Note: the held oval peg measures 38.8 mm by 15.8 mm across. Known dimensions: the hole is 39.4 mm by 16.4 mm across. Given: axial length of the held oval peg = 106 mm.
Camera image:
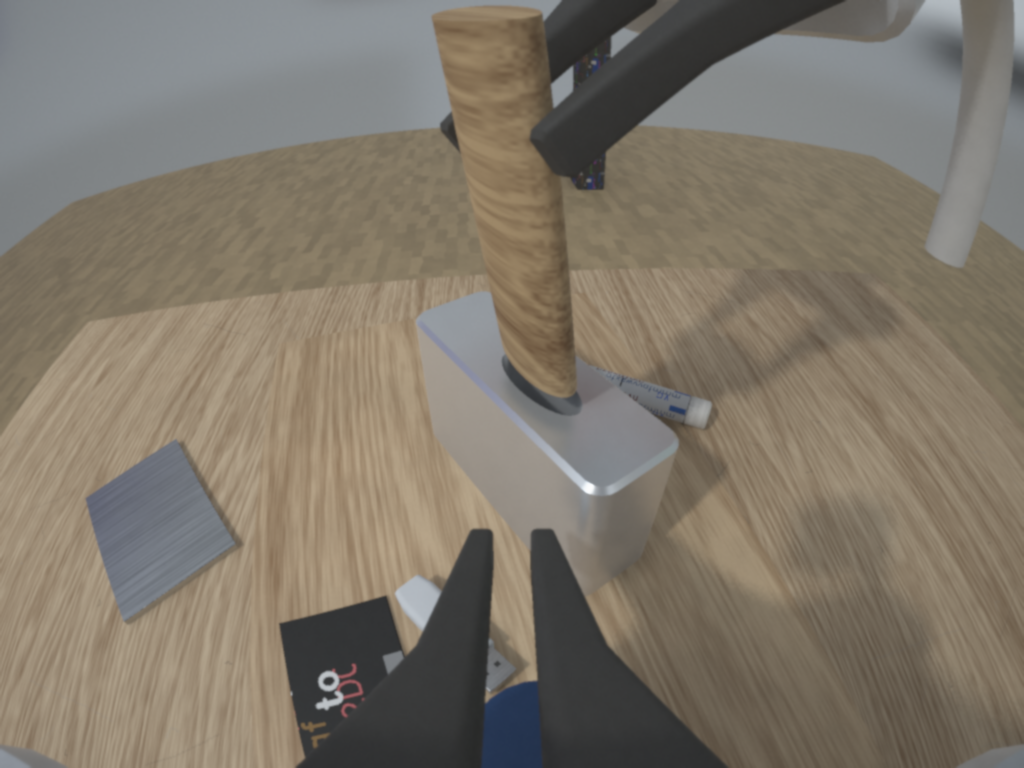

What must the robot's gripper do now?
Tilt the held oval peg's top 7° right and 10° farther from the camera, pivoting on its bottom. Twist it 5° counterclockwise, as seen from its top. Shift the held oval peg 1.1 mm right. Then slide it straight in.
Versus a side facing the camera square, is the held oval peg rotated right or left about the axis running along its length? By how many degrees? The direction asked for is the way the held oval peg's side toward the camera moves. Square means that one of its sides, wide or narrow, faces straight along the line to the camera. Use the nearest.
Right, 27°
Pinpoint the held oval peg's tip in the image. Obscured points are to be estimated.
(537, 358)
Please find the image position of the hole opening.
(540, 381)
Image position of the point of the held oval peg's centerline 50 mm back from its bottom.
(517, 227)
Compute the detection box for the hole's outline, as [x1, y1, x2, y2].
[501, 351, 582, 415]
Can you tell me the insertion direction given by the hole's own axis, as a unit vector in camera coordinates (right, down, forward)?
[0.01, 0.76, 0.65]
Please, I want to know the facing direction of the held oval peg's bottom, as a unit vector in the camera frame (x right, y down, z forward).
[0.14, 0.64, 0.75]
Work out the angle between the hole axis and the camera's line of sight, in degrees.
50°
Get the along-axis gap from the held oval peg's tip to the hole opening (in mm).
9.2 mm
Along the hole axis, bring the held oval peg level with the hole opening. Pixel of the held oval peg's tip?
(536, 380)
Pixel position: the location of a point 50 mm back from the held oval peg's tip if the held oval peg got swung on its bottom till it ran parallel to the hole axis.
(539, 213)
